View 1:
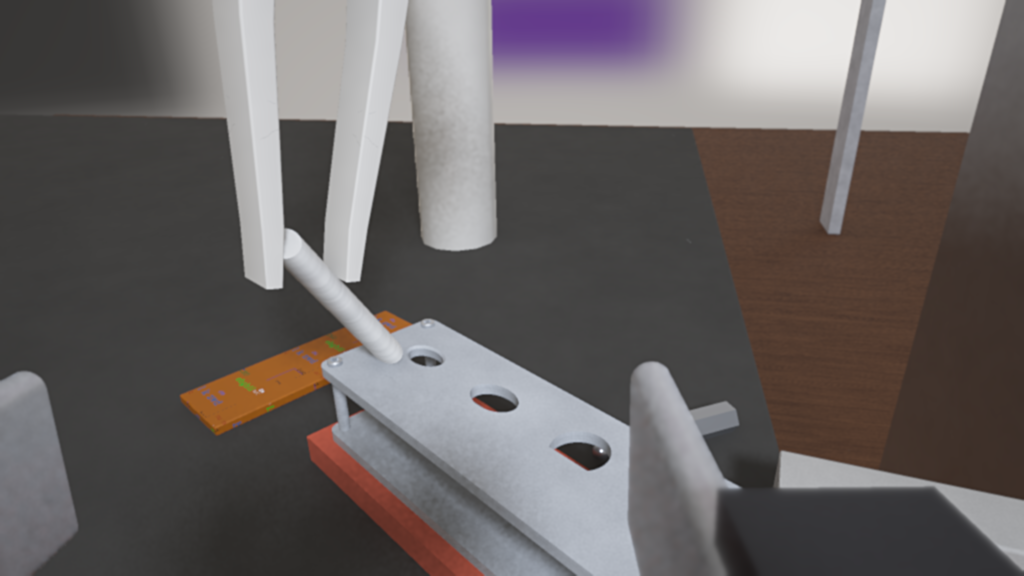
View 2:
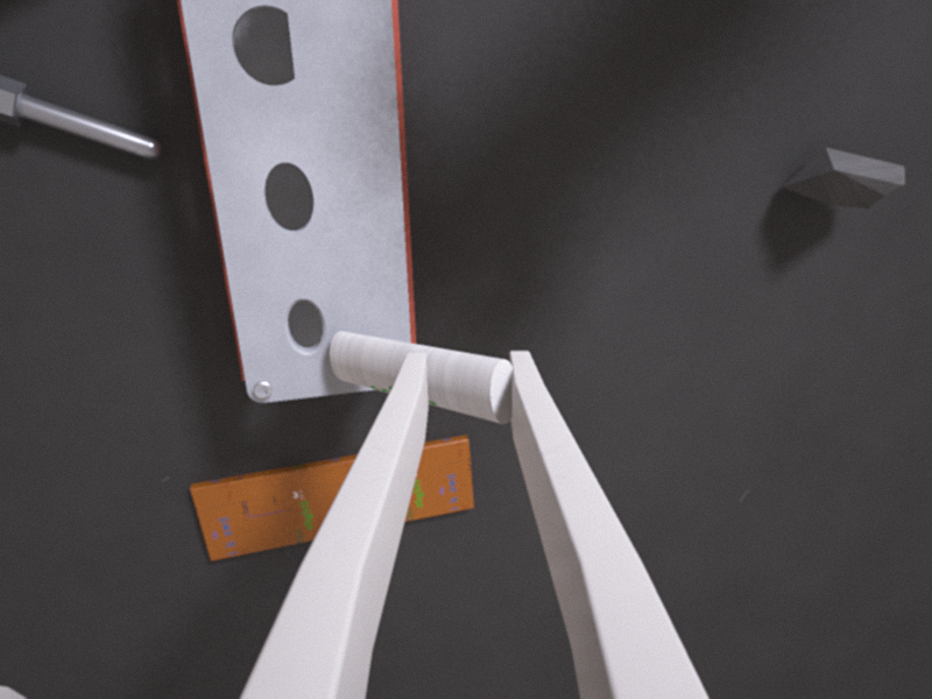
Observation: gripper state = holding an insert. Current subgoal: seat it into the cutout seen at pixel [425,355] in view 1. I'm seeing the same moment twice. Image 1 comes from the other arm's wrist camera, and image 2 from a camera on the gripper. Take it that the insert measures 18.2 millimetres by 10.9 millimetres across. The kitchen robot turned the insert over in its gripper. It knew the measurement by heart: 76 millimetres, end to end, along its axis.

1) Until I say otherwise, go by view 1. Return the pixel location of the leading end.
(387, 349)
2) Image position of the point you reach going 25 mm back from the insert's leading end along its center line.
(357, 319)
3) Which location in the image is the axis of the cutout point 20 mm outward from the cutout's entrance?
(422, 314)
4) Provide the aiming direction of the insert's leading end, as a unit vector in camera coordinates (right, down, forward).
[0.32, 0.54, 0.78]
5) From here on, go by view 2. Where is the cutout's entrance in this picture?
(305, 327)
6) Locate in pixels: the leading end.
(343, 356)
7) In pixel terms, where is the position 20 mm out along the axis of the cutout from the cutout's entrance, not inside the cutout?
(304, 347)
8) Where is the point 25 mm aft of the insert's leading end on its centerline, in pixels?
(387, 366)
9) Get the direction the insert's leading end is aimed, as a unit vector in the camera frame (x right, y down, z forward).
[-0.71, -0.12, 0.69]
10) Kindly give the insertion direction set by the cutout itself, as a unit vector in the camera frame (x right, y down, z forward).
[-0.23, -0.36, 0.90]
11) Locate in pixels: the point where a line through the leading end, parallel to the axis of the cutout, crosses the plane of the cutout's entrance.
(342, 353)
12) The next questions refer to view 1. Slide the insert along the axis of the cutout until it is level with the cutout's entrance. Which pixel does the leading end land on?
(387, 356)
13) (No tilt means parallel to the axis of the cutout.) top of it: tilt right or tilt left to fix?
right
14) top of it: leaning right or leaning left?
left
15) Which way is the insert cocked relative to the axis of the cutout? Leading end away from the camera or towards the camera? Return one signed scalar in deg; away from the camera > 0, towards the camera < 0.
26
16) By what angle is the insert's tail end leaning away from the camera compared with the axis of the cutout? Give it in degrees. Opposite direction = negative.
-26
